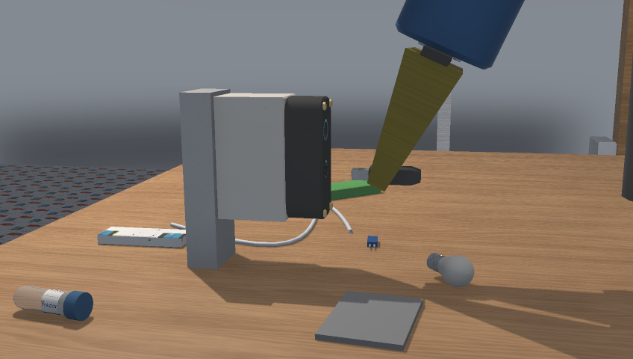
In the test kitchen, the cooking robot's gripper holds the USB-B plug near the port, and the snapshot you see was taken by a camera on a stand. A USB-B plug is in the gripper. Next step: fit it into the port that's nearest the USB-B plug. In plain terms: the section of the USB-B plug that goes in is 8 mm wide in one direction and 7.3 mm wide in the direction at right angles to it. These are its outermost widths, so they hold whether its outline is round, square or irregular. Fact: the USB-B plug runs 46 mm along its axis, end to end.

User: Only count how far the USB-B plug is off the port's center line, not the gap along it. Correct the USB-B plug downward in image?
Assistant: No
